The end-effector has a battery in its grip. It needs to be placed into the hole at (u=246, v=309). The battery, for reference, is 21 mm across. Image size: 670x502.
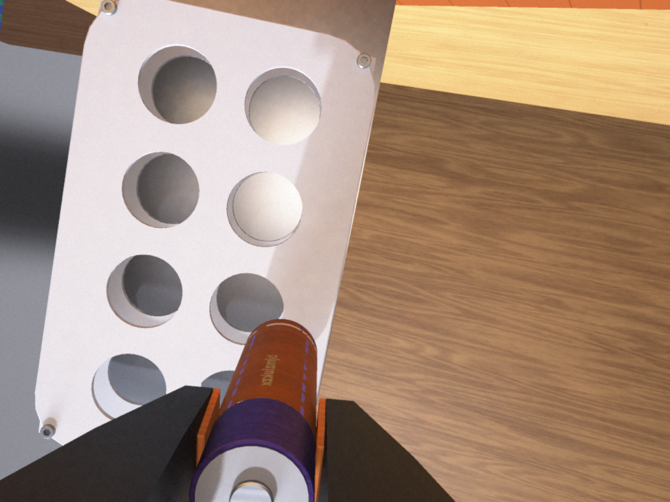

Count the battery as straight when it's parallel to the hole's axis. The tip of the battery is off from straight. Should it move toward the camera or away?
away
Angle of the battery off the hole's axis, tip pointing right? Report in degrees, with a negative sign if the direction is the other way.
+1
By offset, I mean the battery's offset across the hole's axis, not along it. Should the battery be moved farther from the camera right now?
No
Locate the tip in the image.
(280, 353)
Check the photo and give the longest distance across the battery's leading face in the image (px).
73 px
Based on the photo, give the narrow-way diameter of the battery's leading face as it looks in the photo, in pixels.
69 px
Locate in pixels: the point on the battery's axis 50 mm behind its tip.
(263, 439)
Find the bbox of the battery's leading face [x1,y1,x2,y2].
[244, 318, 317, 388]
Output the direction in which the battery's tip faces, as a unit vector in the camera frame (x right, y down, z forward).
[-0.02, -0.16, 0.99]
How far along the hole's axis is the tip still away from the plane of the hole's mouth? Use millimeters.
Unclear when looking along the axis: probably 1 to 19 mm. A look from the side would settle it.
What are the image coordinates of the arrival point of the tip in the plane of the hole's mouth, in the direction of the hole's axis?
(281, 348)
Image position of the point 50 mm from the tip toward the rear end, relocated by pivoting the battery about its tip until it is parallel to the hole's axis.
(272, 429)
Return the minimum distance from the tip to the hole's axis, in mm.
15.5 mm
